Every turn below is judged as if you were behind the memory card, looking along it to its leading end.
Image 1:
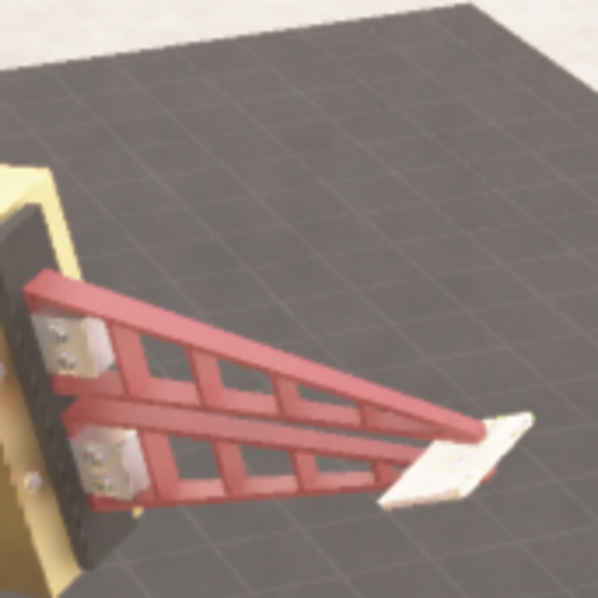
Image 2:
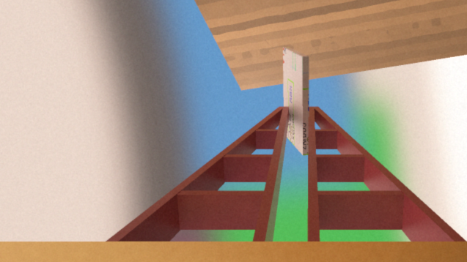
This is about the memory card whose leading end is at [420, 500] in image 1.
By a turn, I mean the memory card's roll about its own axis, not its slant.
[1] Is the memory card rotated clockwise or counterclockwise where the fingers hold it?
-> Clockwise
